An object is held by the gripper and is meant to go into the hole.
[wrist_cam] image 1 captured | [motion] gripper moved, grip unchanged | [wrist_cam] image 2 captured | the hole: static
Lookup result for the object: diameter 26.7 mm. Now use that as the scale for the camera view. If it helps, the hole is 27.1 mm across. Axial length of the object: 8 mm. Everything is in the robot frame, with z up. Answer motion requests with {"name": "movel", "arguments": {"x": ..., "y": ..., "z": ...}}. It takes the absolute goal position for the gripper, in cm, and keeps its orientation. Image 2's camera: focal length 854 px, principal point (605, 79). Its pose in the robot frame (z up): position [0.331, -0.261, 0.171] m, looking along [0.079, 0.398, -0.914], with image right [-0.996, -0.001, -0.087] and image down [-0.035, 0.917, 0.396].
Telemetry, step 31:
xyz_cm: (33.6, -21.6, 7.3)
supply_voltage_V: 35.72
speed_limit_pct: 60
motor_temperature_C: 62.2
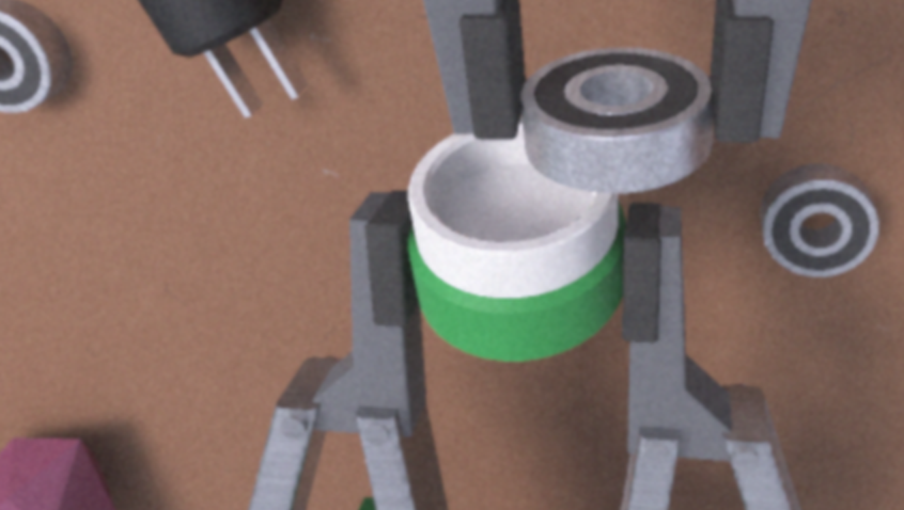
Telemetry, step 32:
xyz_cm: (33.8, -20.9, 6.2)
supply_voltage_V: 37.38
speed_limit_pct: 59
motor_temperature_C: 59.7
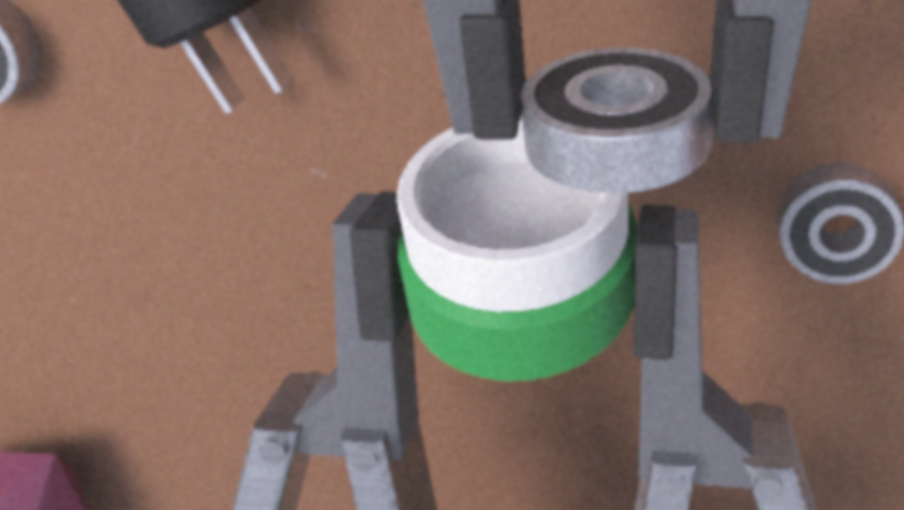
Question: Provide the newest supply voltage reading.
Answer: 37.38 V
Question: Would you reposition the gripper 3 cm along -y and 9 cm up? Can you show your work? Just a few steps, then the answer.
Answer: Now at (33.8, -20.9, 6.2)
Move by (0.0, -3.0, 9.0)
x: 33.8 + 0.0 = 33.8
y: -20.9 - 3.0 = -23.9
z: 6.2 + 9.0 = 15.2
=> {"name": "movel", "arguments": {"x": 33.8, "y": -23.9, "z": 15.2}}
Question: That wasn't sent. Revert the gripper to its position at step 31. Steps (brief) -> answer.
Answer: Now at (33.8, -20.9, 6.2)
Move by (-0.2, -0.7, 1.1)
x: 33.8 - 0.2 = 33.6
y: -20.9 - 0.7 = -21.6
z: 6.2 + 1.1 = 7.3
=> {"name": "movel", "arguments": {"x": 33.6, "y": -21.6, "z": 7.3}}
